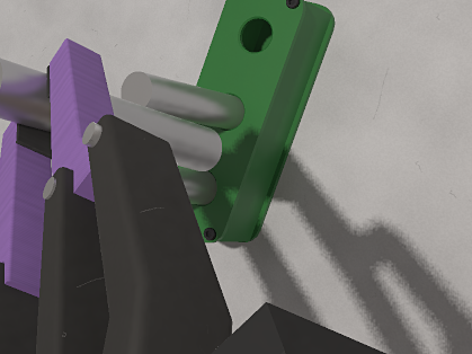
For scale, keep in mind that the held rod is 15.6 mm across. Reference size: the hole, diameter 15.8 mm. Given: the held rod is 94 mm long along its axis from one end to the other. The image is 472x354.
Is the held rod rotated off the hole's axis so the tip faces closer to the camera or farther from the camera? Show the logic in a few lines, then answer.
Tip at [203, 149]
50 mm back along its center line: [102, 119]
If it were straight, that would be at [107, 135]
The difference has a component of 10.8 px farther from the camera
At about 2.49 px/mm, that's 10.8 / 2.49 = 4.3 mm
Its tail end leans asin(4.3 / 50) = 5° that way, so its tip points closer to the camera
=> closer

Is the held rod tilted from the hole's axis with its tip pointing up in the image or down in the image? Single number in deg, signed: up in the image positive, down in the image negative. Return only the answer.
-4

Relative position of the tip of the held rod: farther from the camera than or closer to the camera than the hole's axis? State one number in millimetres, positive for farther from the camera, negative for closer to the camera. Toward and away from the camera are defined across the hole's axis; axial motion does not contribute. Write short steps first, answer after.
Tip at [203, 149], hole at [254, 35]
Gap along the axis ≈ 61.9 mm
Pushed straight in, it lands at [288, 162]
Its miss has a component of 67.6 px closer to the camera
Scale that way ≈ 2.15 px/mm
Offset = 67.6 / 2.15 = 31.4 mm
=> -31.4

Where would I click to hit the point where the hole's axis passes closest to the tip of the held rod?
[171, 2]
